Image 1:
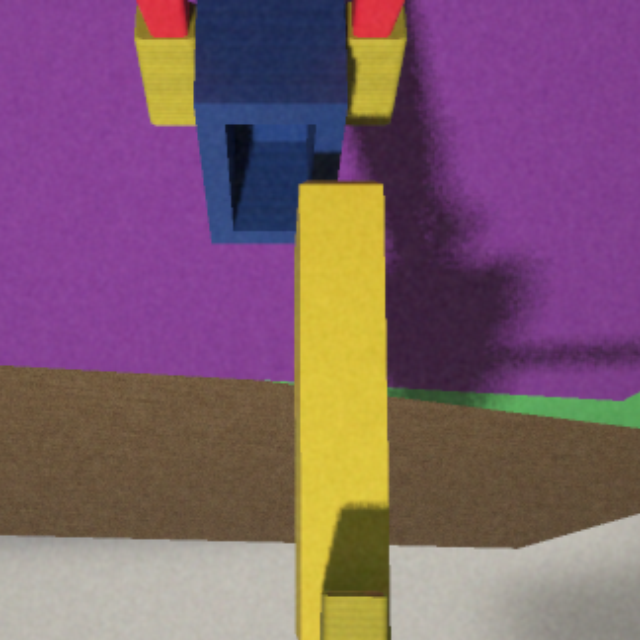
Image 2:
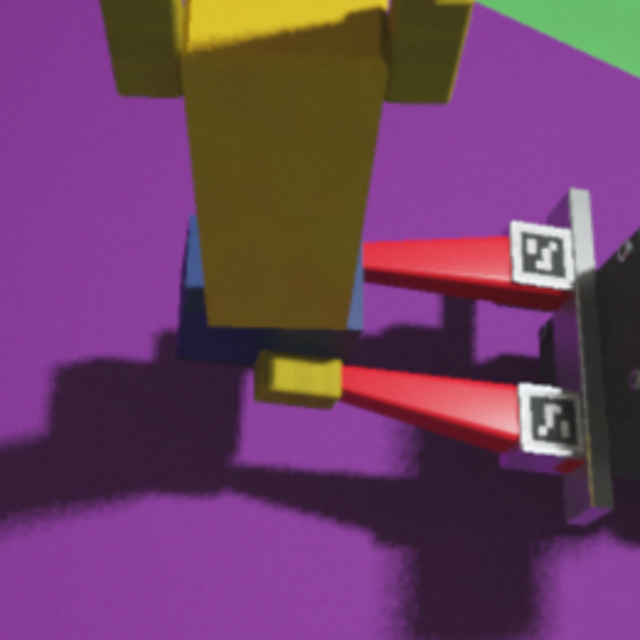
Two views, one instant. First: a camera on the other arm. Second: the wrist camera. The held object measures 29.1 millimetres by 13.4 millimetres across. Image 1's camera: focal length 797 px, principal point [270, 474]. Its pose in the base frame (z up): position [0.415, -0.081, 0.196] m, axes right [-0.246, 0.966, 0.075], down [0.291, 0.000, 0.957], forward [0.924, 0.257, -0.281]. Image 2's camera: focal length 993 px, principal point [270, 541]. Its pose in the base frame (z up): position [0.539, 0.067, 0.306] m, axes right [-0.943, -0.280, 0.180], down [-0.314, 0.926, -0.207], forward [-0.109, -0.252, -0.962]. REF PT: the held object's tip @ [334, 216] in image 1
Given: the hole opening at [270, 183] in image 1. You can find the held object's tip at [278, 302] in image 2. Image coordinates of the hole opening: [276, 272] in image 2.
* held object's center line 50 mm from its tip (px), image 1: [336, 496]
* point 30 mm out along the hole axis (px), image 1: [270, 335]
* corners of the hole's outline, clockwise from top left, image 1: [224, 124], [316, 124], [307, 231], [233, 231]
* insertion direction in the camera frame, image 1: [0.00, -0.96, 0.27]
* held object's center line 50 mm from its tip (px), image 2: [282, 145]
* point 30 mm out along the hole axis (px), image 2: [304, 189]
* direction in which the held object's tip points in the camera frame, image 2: [-0.01, 0.29, 0.96]
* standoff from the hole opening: 7 mm
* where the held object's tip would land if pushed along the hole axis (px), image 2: [273, 317]
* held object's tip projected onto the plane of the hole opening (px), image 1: [333, 185]

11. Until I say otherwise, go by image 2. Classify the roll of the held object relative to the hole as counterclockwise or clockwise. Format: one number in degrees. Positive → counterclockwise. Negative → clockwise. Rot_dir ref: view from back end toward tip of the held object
0.0

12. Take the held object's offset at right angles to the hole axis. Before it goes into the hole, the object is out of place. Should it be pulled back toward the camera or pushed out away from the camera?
Pushed out

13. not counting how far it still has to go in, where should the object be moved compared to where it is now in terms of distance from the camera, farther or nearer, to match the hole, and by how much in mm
farther, 11 mm

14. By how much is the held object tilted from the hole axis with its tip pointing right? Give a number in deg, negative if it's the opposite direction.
9.2

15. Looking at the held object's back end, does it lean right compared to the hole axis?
no

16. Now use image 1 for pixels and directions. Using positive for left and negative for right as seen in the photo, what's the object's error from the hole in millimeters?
-11 mm

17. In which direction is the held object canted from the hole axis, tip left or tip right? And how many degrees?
right, 0.4°

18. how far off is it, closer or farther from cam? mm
farther, 1 mm

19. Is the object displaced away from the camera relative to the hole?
Yes
